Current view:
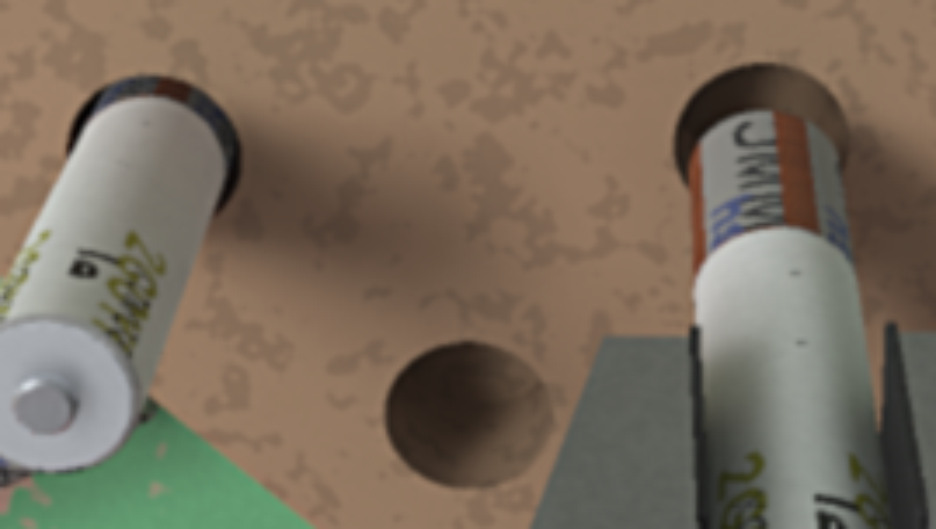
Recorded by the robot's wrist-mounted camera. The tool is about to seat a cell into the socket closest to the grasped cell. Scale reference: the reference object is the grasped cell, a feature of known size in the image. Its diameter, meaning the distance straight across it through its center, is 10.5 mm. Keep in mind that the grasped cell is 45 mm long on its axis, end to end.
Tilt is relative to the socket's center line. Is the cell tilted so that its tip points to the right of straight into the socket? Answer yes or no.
yes
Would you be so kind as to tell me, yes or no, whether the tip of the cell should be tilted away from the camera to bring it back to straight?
Yes
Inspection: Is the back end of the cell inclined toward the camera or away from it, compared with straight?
The back end is inclined 11° away from the camera.
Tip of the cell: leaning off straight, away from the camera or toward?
Toward
